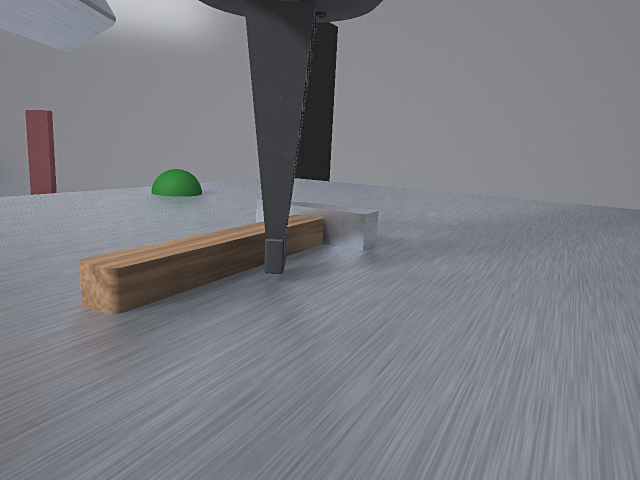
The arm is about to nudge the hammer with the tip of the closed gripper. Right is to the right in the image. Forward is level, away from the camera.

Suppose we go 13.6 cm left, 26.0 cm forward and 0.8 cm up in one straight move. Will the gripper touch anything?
Yes
